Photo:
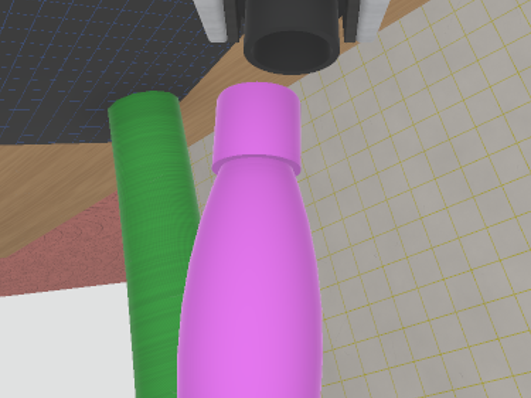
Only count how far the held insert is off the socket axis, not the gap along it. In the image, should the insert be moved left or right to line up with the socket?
Right

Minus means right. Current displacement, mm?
5.1 mm

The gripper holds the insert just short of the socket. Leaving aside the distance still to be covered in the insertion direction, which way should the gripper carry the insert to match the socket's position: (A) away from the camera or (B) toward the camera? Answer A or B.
A

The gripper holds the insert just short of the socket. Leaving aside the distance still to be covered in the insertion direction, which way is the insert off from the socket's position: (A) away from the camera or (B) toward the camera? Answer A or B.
B

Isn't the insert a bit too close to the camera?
Yes
